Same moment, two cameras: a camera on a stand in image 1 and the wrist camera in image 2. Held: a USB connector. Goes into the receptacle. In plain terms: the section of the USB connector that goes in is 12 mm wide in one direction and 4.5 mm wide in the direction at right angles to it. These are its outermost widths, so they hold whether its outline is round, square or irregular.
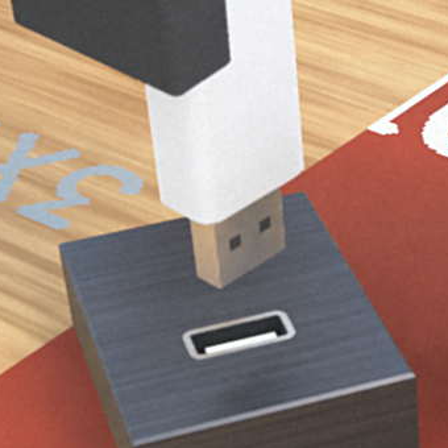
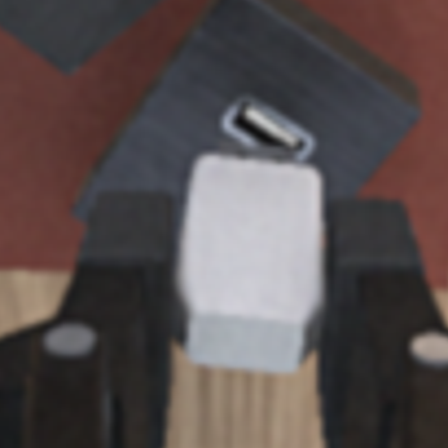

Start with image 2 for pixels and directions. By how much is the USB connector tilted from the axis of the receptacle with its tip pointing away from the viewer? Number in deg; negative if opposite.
1.9

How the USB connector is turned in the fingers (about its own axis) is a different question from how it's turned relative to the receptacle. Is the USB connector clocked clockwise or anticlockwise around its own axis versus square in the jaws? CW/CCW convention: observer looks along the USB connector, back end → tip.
clockwise

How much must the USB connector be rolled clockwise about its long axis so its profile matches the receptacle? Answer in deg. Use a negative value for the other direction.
28.3

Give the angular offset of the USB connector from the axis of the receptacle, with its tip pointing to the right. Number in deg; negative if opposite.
-1.2

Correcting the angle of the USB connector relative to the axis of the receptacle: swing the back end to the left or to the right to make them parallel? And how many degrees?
left, 1.2 degrees

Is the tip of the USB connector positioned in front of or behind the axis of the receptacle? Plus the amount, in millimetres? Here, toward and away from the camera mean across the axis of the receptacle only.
in front, 1 mm

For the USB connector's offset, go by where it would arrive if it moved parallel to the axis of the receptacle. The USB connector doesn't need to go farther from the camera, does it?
Yes, it does.

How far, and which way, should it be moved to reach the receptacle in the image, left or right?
1 mm right

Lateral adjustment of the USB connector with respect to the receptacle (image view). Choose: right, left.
Right
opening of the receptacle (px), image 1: (239, 334)
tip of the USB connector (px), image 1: (241, 263)
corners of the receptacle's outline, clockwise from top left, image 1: (188, 335), (278, 314), (289, 334), (198, 356)
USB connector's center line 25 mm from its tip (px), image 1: (223, 97)
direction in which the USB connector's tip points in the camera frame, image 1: [0.02, 0.79, 0.62]
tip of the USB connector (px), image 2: (257, 157)
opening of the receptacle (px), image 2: (268, 133)
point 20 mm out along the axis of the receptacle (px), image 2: (262, 188)
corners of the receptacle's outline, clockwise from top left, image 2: (245, 100), (308, 142), (290, 165), (227, 123)
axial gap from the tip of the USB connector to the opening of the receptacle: 11 mm
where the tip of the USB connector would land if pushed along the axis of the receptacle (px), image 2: (260, 127)
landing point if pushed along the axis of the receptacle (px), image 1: (249, 332)

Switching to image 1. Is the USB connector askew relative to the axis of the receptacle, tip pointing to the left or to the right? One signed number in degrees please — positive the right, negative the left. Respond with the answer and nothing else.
-0.3
